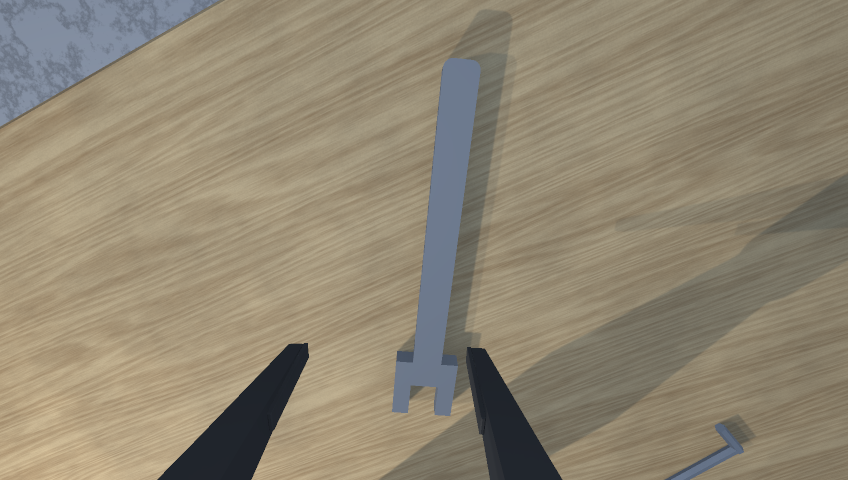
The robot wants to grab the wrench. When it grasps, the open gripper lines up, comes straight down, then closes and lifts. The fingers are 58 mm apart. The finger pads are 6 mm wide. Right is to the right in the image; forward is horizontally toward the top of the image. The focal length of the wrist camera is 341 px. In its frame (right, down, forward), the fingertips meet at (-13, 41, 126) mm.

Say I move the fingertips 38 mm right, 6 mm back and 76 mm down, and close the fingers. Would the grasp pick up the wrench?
Yes.

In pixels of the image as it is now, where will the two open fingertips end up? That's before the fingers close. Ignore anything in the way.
(415, 275) and (513, 278)

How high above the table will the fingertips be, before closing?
5 mm

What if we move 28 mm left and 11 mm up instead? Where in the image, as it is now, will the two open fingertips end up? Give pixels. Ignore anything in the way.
(214, 371) and (387, 375)

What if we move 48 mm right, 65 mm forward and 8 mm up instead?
(442, 173) and (645, 180)

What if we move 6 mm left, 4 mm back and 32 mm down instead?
(318, 312) and (444, 315)

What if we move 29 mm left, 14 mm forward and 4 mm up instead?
(217, 323) and (386, 327)
